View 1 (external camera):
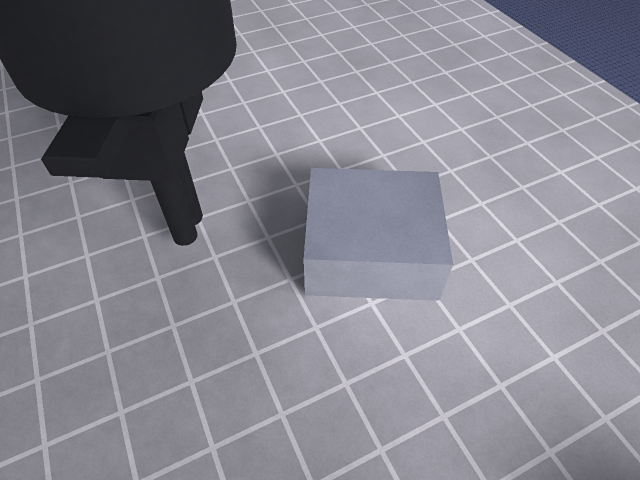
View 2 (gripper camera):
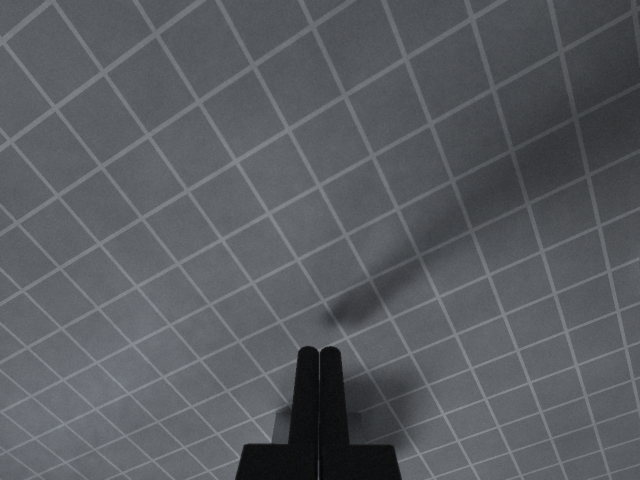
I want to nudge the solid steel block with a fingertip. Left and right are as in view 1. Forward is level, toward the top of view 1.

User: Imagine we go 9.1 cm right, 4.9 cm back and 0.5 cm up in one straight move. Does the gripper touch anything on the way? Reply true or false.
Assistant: true
